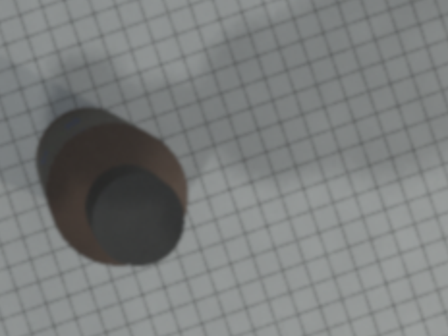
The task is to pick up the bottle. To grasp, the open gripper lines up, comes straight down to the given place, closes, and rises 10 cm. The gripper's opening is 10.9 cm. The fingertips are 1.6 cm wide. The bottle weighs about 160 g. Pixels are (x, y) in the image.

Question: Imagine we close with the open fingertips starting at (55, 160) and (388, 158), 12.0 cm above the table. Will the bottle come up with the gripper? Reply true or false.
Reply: false
